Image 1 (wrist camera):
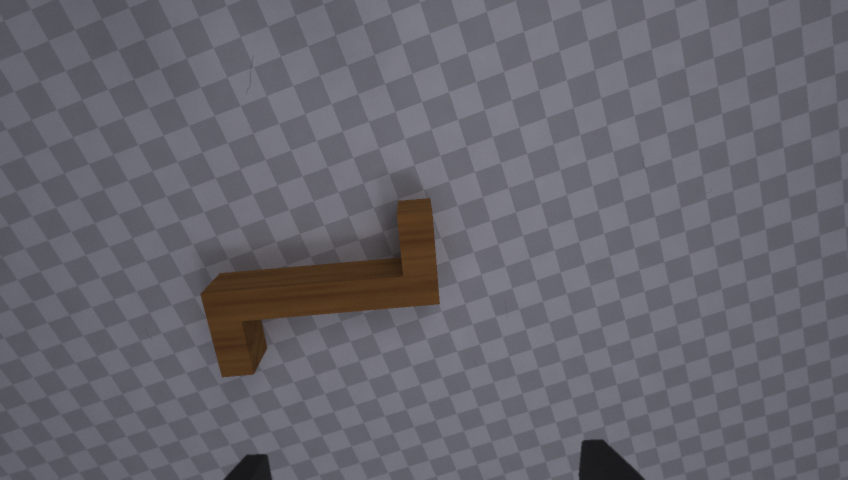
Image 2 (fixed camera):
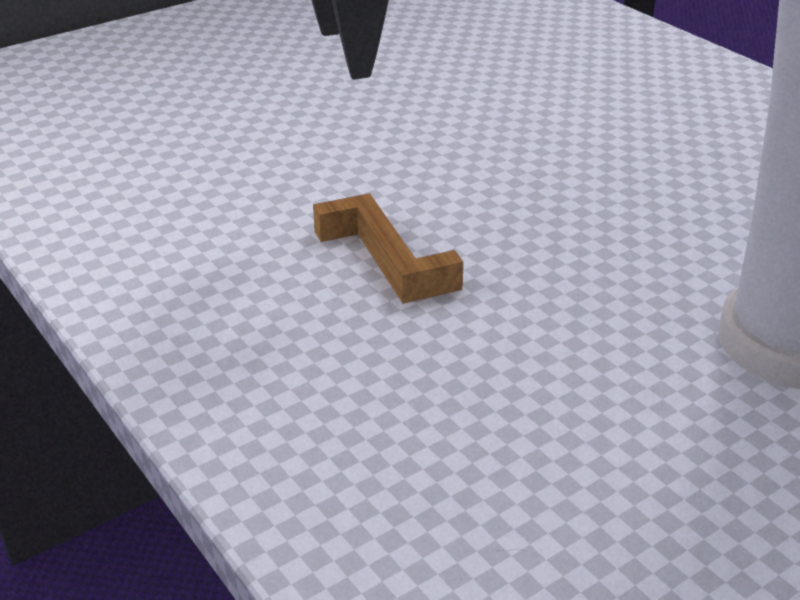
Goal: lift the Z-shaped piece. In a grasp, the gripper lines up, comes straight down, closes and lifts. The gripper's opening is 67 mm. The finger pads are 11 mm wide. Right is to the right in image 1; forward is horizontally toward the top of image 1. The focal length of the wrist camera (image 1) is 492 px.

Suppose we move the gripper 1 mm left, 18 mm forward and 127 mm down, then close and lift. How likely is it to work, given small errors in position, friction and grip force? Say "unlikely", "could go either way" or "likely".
likely

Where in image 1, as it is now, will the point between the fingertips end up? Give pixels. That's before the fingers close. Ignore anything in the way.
(415, 217)

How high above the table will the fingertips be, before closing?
7 mm

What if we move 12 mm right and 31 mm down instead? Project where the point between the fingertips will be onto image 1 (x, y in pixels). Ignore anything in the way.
(465, 378)

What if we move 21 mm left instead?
(327, 467)

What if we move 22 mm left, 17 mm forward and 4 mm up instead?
(315, 414)

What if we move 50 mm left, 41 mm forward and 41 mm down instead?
(232, 227)
